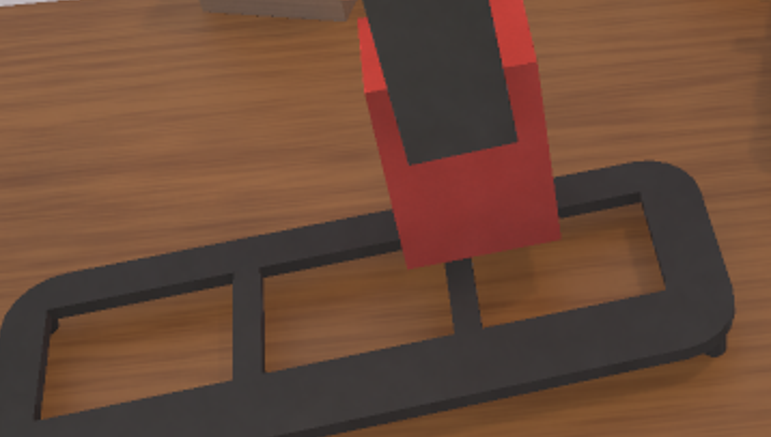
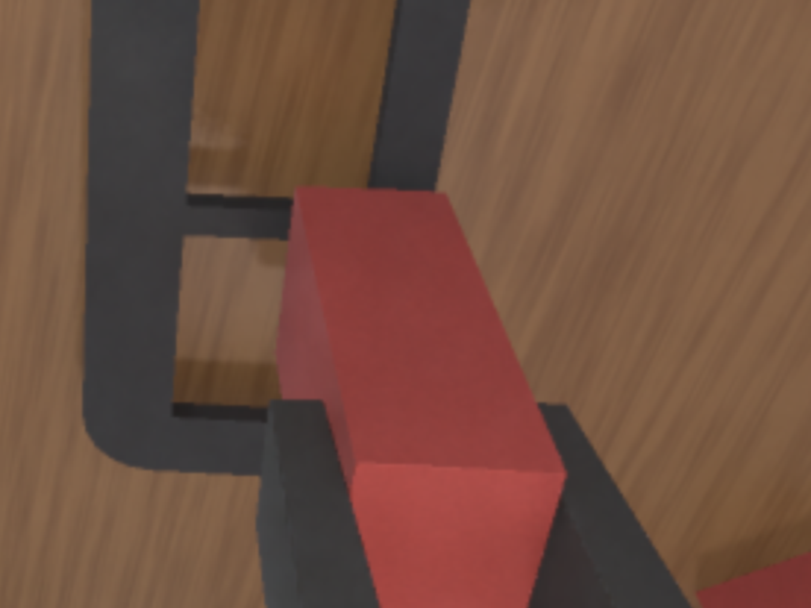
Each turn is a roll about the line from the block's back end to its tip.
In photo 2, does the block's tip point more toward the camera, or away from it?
away
